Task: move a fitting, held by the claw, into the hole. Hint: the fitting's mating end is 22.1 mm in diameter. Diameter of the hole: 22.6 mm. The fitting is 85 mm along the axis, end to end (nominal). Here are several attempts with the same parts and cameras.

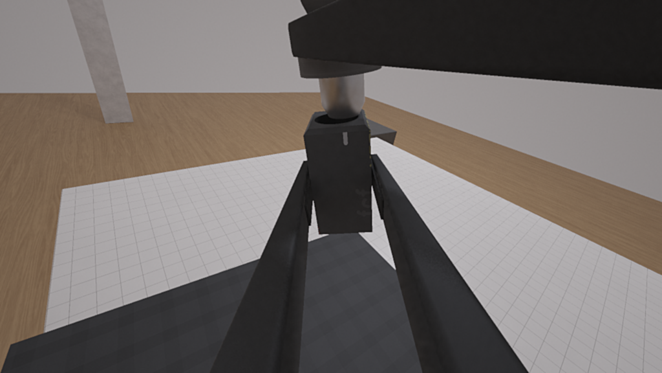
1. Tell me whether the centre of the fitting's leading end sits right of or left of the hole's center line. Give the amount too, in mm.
4 mm right

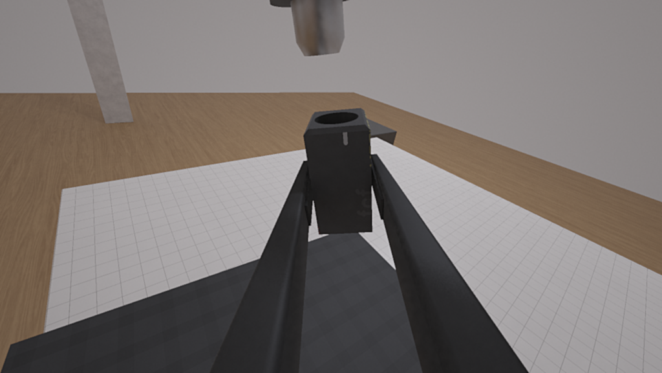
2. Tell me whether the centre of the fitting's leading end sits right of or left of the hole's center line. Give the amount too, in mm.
4 mm left

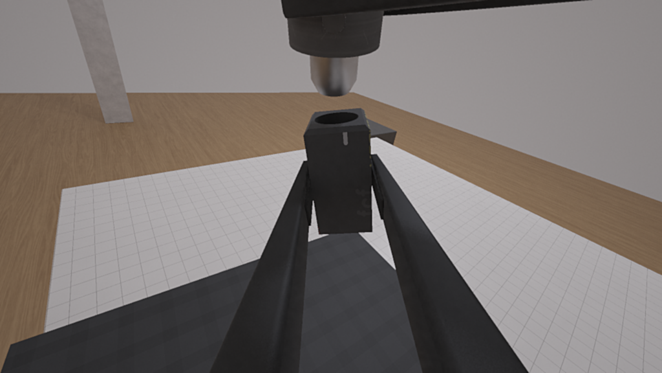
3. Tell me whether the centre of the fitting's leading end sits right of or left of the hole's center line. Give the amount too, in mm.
0 mm

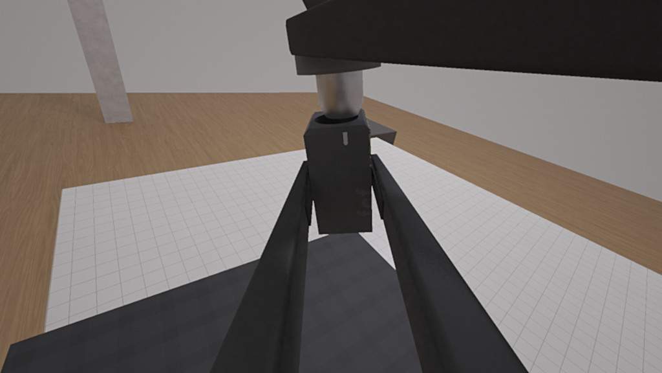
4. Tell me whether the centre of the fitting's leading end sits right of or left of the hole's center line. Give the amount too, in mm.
3 mm right

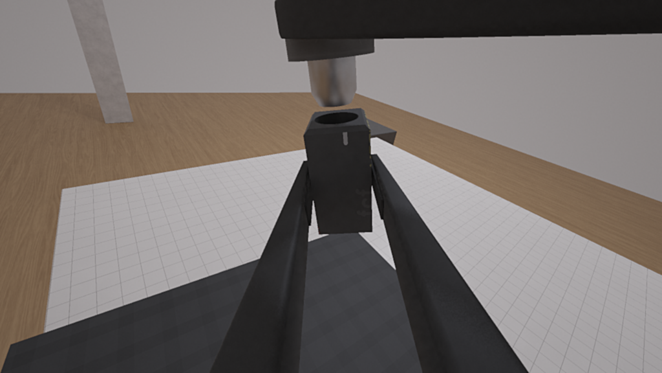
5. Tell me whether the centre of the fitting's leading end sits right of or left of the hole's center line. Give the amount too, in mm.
0 mm

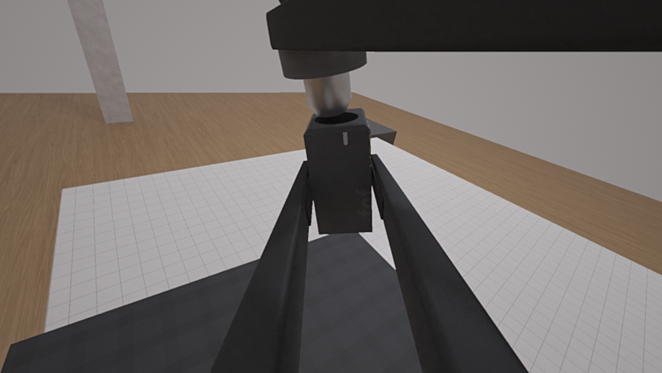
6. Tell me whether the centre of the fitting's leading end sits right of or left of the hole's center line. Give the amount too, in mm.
2 mm left

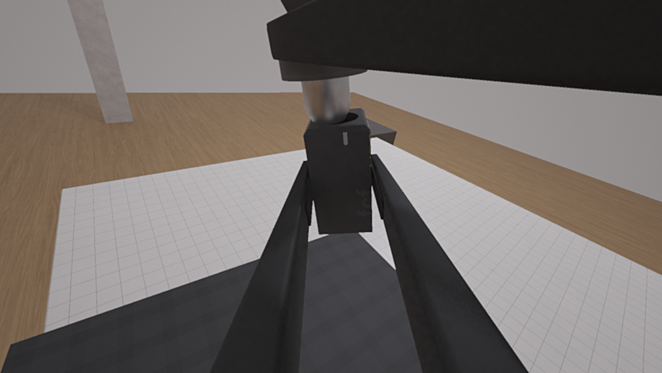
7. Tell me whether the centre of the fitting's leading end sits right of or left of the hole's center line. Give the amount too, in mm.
4 mm left

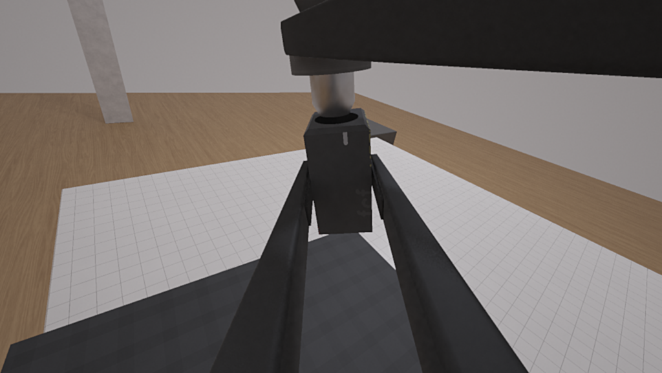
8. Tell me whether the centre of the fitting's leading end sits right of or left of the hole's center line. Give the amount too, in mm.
1 mm left
